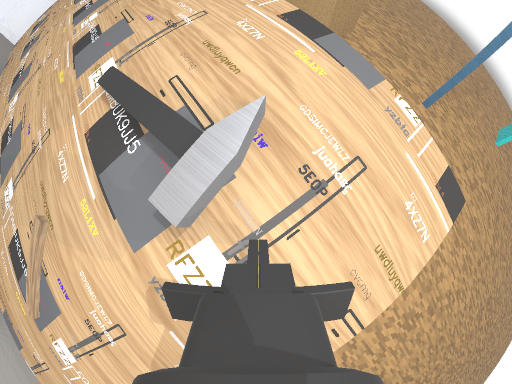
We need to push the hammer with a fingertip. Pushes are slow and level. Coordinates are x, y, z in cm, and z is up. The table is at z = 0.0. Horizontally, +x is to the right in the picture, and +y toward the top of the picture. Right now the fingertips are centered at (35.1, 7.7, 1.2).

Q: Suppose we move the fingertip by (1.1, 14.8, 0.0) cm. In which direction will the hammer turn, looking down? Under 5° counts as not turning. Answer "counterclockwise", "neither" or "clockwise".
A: neither
